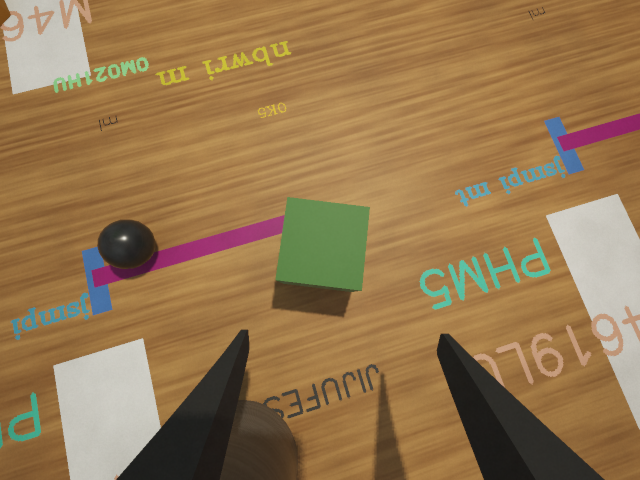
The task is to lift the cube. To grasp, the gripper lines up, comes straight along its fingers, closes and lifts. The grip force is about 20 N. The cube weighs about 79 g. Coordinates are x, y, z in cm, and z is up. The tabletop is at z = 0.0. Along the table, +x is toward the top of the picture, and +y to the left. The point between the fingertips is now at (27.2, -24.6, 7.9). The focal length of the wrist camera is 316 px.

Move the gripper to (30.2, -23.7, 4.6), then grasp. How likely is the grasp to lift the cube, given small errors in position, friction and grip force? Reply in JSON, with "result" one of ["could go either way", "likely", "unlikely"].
{"result": "could go either way"}

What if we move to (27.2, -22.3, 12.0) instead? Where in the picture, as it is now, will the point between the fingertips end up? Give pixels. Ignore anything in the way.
(273, 361)

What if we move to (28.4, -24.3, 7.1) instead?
(336, 309)
